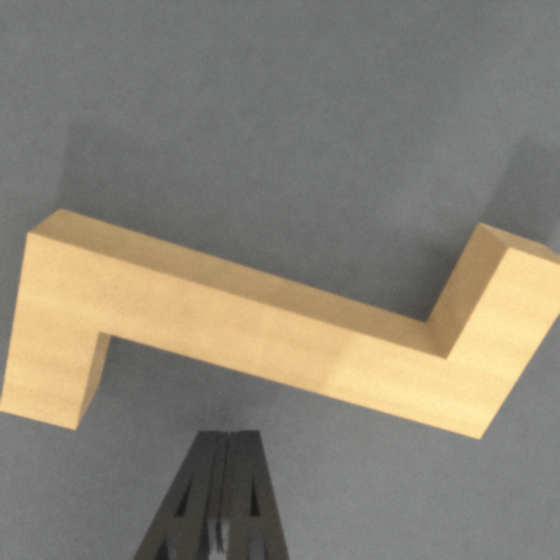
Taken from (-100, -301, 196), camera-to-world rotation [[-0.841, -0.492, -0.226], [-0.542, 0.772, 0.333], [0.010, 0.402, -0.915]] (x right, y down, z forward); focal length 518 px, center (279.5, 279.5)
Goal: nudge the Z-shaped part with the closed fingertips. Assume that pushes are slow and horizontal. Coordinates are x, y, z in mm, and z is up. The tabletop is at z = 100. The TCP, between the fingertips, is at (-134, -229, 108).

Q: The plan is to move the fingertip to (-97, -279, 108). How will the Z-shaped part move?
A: It slides, and turns clockwise by about 35° (seen from above).
